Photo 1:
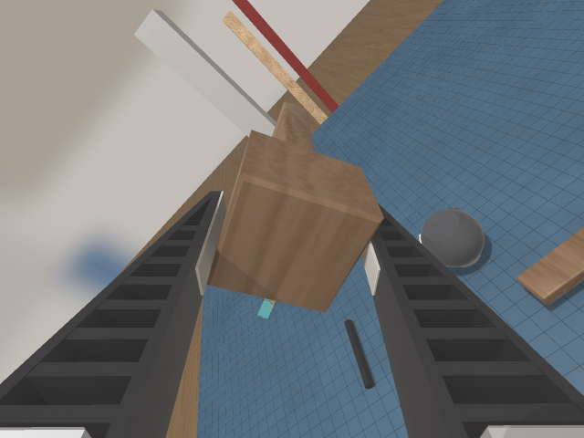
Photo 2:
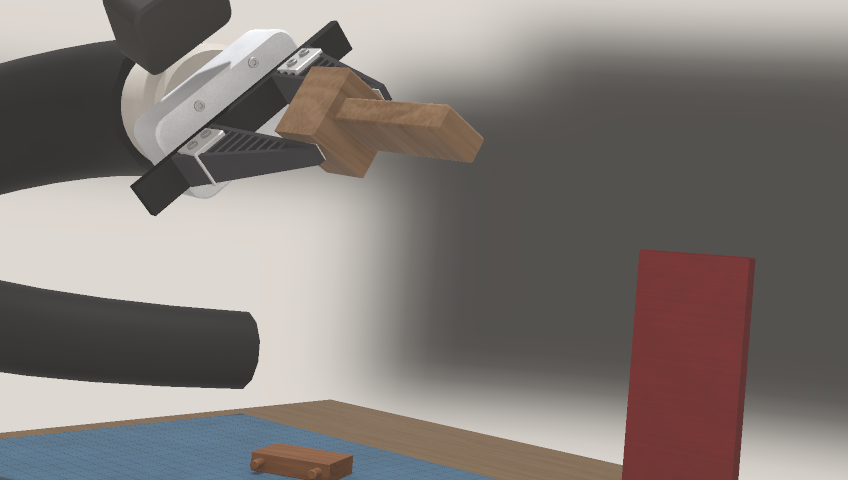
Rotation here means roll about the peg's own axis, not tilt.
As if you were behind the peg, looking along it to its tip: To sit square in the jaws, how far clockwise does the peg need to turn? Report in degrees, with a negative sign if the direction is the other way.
-19.6

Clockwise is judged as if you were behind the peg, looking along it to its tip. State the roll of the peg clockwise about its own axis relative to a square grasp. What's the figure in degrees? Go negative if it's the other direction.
+19.6

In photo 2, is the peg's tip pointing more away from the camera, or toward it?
Toward

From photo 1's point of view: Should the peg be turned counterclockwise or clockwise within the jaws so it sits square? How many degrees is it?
Counterclockwise, 19.6°

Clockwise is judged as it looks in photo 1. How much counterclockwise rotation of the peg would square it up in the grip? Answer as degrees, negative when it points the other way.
+19.6
